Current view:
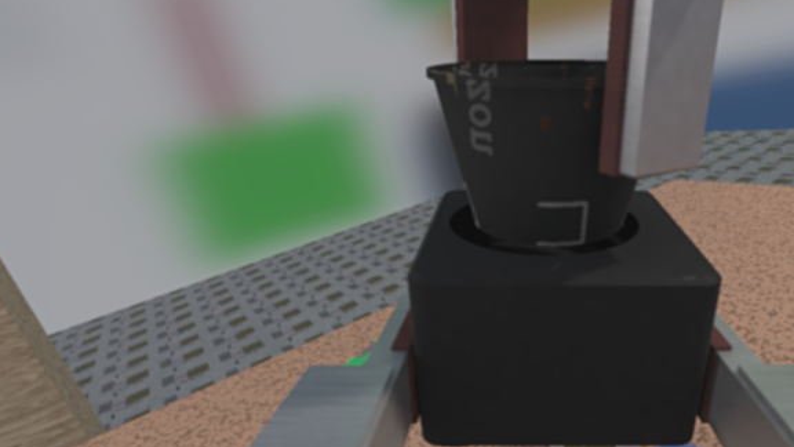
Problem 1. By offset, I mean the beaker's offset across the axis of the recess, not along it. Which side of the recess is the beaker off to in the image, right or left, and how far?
Right, 1.4 mm

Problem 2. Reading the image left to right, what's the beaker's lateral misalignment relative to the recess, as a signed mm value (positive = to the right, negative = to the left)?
+1.4 mm
